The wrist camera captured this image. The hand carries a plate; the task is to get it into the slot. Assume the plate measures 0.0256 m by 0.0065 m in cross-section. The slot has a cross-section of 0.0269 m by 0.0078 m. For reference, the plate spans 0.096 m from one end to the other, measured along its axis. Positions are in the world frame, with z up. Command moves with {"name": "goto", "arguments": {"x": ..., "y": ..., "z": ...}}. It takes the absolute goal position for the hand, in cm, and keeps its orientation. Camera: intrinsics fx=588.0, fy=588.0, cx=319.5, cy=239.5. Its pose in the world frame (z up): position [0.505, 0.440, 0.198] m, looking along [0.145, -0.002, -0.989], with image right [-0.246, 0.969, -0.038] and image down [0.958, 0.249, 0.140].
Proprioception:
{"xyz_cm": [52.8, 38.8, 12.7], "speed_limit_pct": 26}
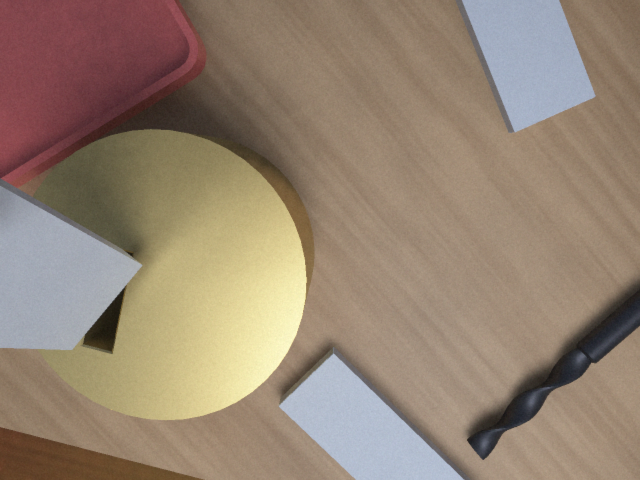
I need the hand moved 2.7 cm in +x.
{"name": "goto", "arguments": {"x": 55.5, "y": 38.8, "z": 12.7}}
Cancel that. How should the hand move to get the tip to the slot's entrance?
{"name": "goto", "arguments": {"x": 53.1, "y": 38.7, "z": 11.9}}
